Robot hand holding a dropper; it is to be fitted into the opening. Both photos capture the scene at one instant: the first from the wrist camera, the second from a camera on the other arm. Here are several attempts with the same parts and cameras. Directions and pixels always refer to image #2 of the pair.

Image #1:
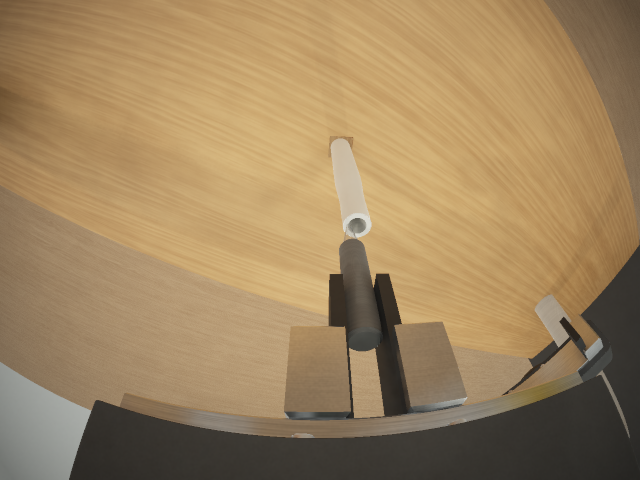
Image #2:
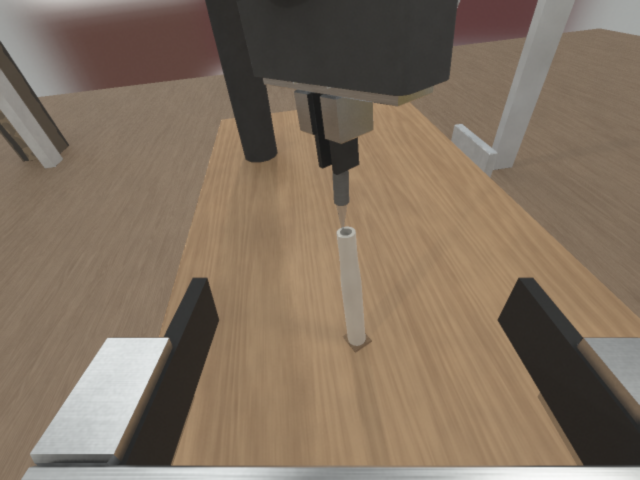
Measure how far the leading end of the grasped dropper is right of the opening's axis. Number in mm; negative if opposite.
-2
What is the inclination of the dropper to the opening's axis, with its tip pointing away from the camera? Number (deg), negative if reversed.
-3.9
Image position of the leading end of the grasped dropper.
(342,228)

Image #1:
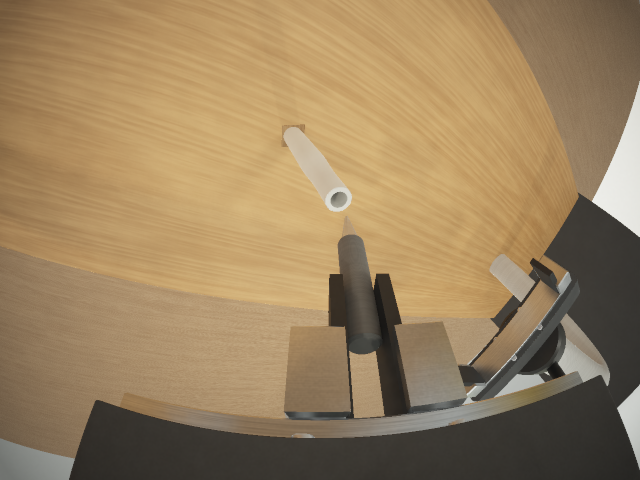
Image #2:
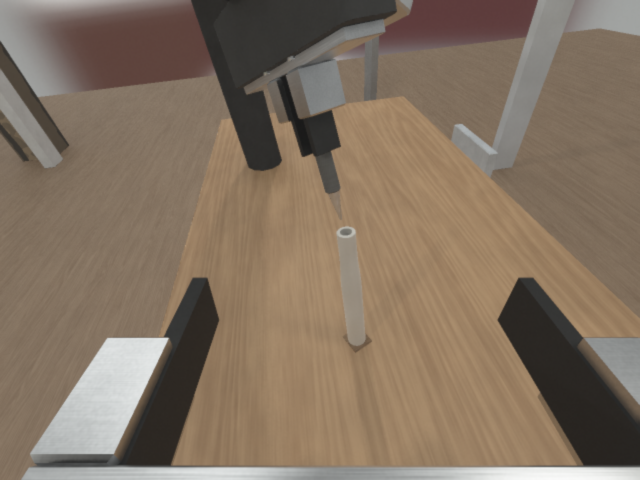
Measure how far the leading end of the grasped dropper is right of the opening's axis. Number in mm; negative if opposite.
-3
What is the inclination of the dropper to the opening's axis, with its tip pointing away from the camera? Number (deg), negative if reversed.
-12.4
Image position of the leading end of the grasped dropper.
(341,219)

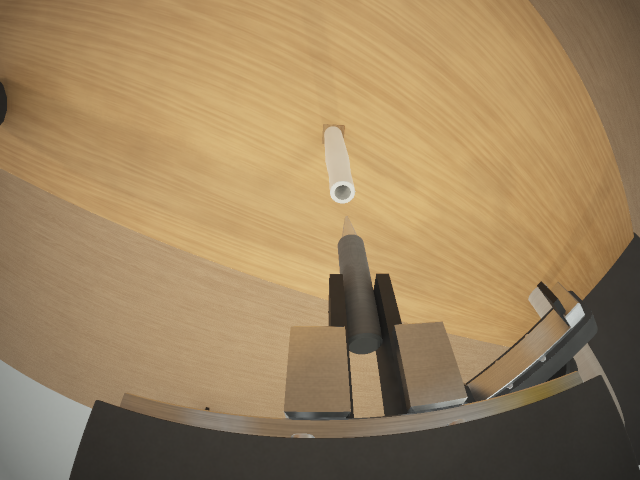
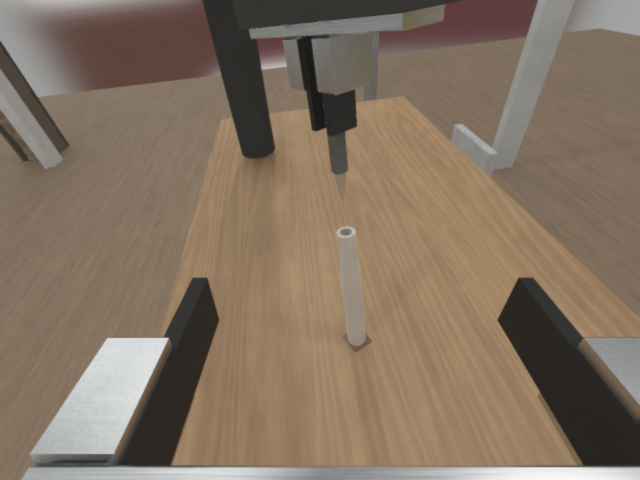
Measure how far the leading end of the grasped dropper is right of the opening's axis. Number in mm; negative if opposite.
0
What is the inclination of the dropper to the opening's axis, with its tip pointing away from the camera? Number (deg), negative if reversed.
0.0
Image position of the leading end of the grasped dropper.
(342,200)

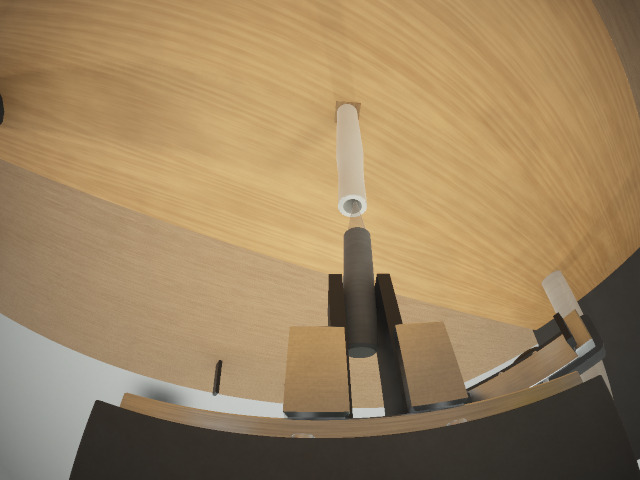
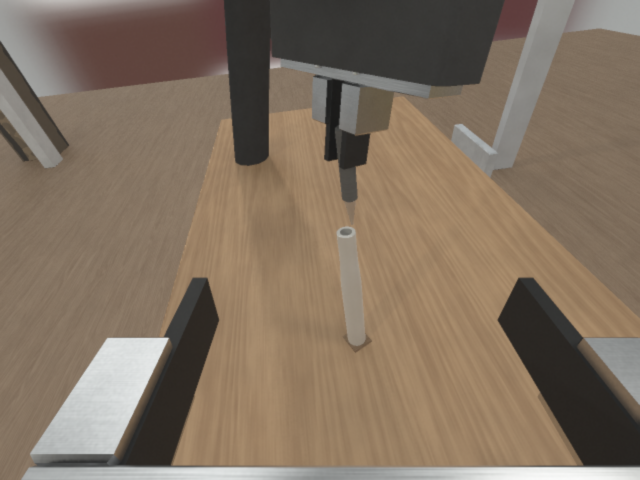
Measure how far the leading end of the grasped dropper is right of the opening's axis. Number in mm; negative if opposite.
5
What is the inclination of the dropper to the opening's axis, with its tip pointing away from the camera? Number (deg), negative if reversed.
0.0
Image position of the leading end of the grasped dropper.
(352,224)

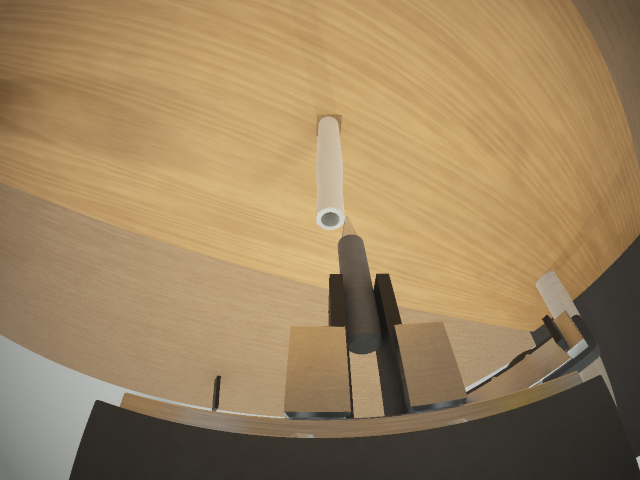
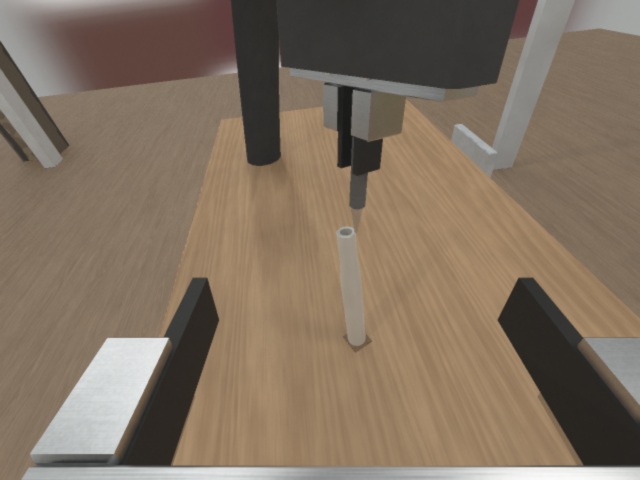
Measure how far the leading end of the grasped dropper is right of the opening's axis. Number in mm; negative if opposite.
7
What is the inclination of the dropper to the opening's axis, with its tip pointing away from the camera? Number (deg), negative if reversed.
-3.8
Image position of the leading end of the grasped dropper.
(355,232)
